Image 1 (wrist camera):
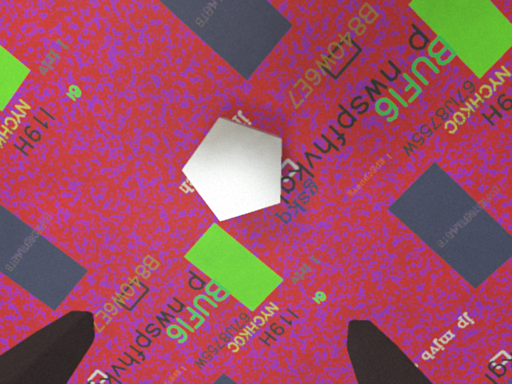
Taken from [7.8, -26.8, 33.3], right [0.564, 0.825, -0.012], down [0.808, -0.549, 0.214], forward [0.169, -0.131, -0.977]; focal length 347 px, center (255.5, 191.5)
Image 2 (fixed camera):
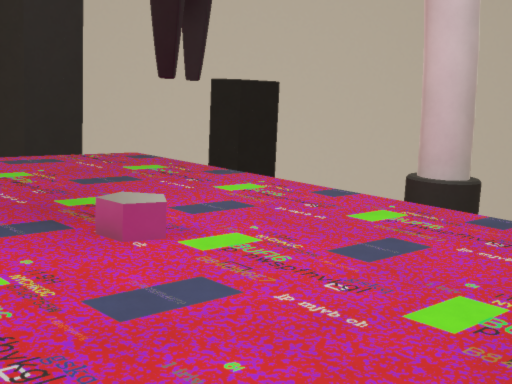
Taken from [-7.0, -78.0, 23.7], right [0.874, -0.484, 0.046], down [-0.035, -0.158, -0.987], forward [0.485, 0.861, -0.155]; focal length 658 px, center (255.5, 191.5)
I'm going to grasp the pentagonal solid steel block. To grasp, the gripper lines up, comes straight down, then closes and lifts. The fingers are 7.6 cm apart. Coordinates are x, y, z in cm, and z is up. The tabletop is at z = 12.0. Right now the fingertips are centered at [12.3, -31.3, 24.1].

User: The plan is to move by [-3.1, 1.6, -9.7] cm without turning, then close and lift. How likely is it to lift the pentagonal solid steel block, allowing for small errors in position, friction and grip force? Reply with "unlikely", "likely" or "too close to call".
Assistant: likely

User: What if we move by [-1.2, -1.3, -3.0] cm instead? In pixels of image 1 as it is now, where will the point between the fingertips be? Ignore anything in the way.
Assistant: [182, 275]

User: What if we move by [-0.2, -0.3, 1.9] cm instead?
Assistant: [195, 377]

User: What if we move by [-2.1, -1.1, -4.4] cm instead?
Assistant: [182, 242]

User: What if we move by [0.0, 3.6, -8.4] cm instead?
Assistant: [294, 198]

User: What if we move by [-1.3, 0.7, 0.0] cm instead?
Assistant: [214, 283]

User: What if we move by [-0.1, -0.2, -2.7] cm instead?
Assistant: [223, 286]

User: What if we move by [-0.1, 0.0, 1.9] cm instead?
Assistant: [209, 373]

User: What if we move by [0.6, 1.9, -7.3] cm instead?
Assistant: [273, 232]
